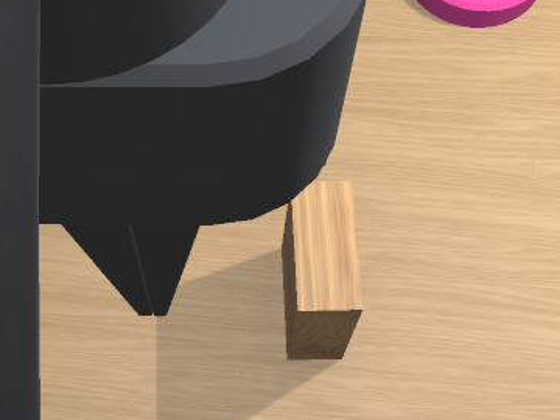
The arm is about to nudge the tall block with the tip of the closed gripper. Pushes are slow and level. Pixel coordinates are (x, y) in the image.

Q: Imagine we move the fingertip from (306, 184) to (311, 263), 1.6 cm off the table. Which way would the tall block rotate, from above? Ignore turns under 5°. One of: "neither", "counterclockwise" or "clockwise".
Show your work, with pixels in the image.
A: In the image, it goes mostly down.
The center of mass is at (317, 275). Projected to the push's height, it's at (313, 292).
The push's line passes through the center of mass.
Pushing down, through the center of mass, slides it with almost no turn.
Answer: neither
